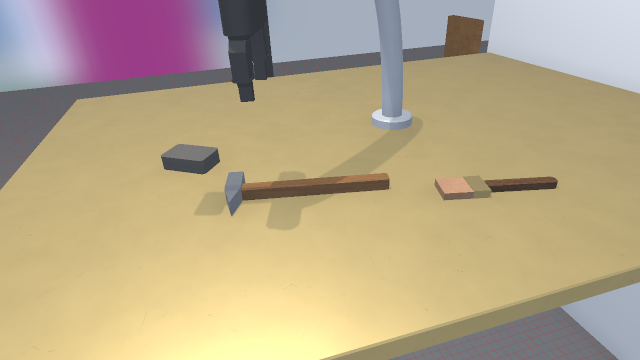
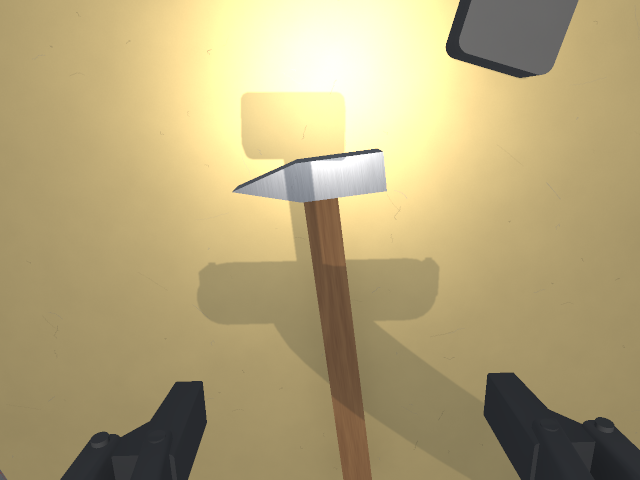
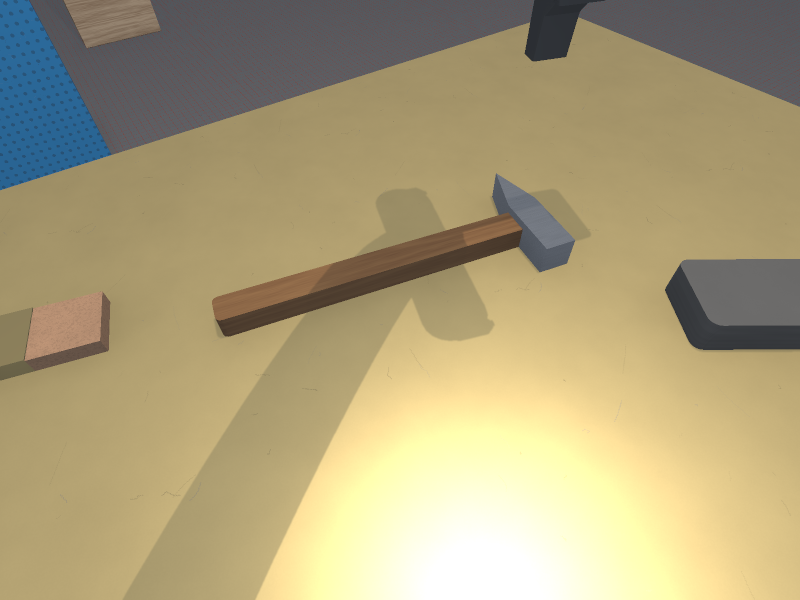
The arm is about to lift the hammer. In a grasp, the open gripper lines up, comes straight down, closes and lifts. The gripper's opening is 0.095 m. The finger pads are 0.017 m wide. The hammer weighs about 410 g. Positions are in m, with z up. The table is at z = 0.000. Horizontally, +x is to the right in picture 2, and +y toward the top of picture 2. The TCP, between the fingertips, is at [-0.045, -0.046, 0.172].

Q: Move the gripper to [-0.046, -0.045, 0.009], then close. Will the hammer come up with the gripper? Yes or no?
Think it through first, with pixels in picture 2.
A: Open fingertips: [256, 252] and [395, 248]
Their height above the table: 0.009 m
Way in: clear.
The fingers overlap it by 0.009 m from their tips.
Width at the pads: 0.023 m
Once gripped, the pads press on it about 5° from head-on.
Weight: about 410 g
Center of mass: [325, 204], 0.032 m horizontally from the middle of where it's gripped
The pads can hold that.
Answer: Yes

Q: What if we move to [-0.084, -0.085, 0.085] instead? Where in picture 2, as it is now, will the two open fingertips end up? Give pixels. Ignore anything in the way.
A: [173, 366] and [347, 361]

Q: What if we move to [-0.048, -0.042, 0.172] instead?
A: [194, 393] and [476, 385]

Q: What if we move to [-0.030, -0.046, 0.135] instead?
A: [260, 345] and [486, 339]

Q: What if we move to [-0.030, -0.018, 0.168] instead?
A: [247, 319] and [532, 312]

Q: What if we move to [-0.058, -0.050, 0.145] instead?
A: [188, 369] and [426, 362]

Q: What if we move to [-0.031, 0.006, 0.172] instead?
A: [237, 257] and [545, 250]
